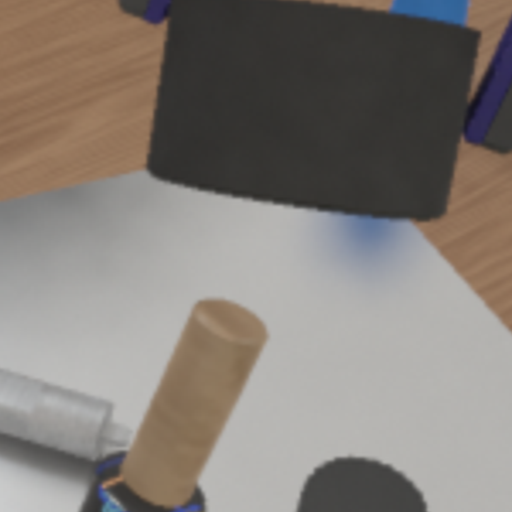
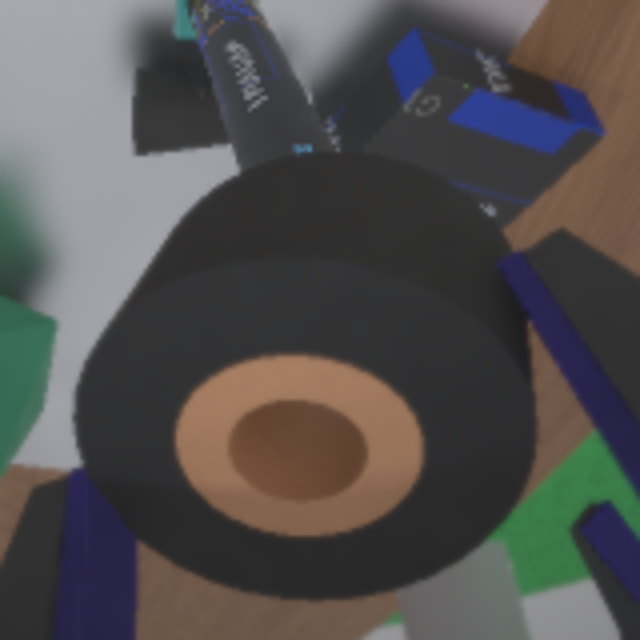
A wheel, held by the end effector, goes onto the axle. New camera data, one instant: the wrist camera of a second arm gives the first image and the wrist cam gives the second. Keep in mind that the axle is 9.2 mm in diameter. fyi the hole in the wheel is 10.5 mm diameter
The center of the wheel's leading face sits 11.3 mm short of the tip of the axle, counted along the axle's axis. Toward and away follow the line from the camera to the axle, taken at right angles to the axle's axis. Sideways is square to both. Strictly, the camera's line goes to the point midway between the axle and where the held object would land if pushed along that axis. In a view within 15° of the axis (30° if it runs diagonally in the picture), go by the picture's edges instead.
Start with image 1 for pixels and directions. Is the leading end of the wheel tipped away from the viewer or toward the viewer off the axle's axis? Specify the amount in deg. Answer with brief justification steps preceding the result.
If it were straight, the wheel would be seen about 71° from end-on
It's seen about 86° from end-on
Its back end leans 86 - 71 = 15° away from the viewer, so its leading end points toward the viewer
Final answer: Toward, 15°

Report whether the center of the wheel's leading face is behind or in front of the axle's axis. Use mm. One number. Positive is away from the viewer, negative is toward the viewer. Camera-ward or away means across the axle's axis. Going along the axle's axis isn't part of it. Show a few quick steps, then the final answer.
Image 1: leading end at [291, 195], axle at [232, 317]
Image 2: leading end at [335, 316], axle at [361, 336]
Let g be the gap along the axis, d the offset away from image 1's camera, and s the offset to the right in image 1
s ≈ 0.1 mm
In image 1 it looks 16.1 mm out along the axis: 0.9 g + 0.43 d = 16.1
In image 2 it looks -2.9 mm out along the axis: 0.66 g - 0.74 d - 0.09 s = -2.9
Solving: g = 11.2 mm, d = 13.9 mm
Final answer: 13.9

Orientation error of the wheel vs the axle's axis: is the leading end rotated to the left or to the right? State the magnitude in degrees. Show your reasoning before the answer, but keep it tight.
Leading end at [291, 195]
20 mm back along its center line: [321, 25]
If it were straight, that would be at [364, 40]
The difference has a component of 46.6 px to the left
At about 8.87 px/mm, that's 46.6 / 8.87 = 5.3 mm
Its back end leans asin(5.3 / 20) = 15° that way, so its leading end points to the right
Final answer: Right, 15°
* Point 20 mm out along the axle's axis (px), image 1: [305, 163]
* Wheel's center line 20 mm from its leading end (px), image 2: [300, 443]
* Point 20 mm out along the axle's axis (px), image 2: [411, 455]
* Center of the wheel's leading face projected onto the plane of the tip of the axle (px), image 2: [310, 253]
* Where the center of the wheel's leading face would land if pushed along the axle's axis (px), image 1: [254, 274]

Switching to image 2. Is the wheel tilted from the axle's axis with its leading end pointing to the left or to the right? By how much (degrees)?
Right, 17°

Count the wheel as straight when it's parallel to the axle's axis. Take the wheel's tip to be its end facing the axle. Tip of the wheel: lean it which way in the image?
Left
